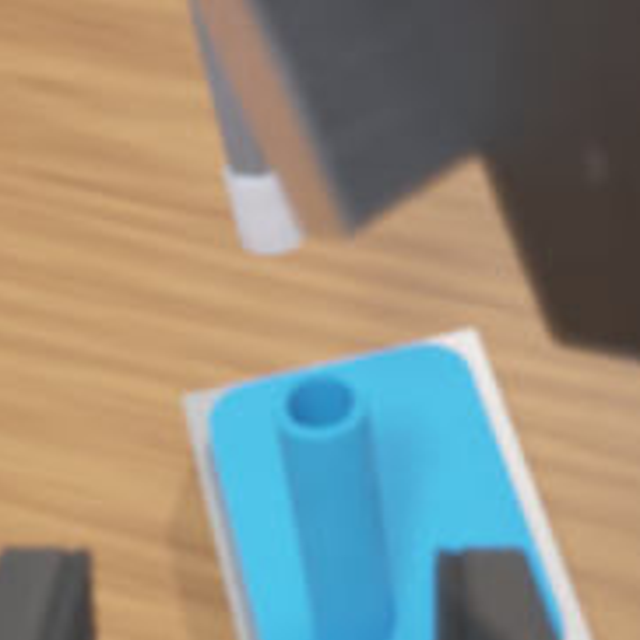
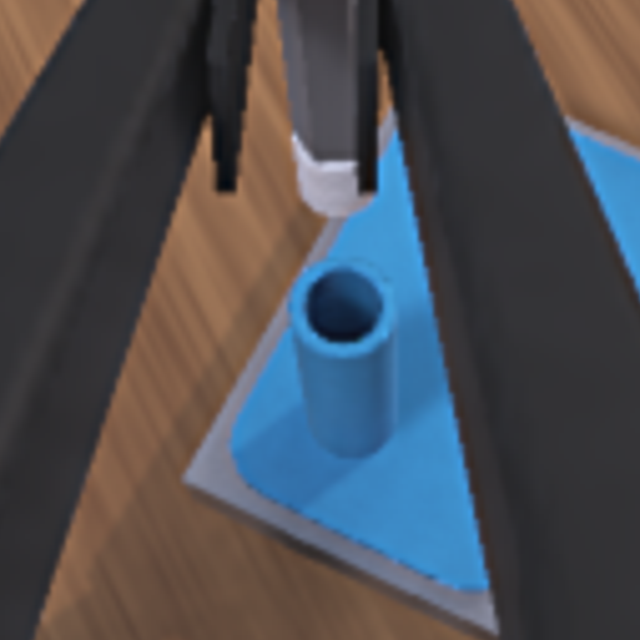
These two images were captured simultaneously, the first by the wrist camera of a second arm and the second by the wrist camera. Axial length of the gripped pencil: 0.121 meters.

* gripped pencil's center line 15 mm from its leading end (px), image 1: [252, 138]
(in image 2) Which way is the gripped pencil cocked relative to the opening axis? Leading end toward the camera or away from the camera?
toward
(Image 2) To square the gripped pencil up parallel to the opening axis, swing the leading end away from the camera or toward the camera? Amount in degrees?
away, 4.1°
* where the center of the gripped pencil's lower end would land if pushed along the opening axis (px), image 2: [345, 269]
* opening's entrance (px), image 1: [319, 401]
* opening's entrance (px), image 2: [342, 305]
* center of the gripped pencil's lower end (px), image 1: [275, 238]
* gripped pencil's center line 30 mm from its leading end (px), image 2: [326, 34]
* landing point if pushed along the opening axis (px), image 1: [300, 382]
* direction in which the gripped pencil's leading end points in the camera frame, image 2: [0.01, 0.59, 0.80]
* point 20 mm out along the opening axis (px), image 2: [337, 245]
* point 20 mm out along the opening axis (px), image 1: [302, 291]
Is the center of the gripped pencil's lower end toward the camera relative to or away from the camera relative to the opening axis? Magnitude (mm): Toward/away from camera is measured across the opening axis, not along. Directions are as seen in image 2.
away, 4.5 mm
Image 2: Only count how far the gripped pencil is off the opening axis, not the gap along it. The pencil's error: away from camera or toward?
Away from the camera.
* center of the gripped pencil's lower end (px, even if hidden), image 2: [338, 185]
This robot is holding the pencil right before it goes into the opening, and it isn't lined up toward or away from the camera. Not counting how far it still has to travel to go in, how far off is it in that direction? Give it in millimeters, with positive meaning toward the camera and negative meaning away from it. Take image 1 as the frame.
-4.0 mm
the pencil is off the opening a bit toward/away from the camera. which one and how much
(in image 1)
away, 4.0 mm
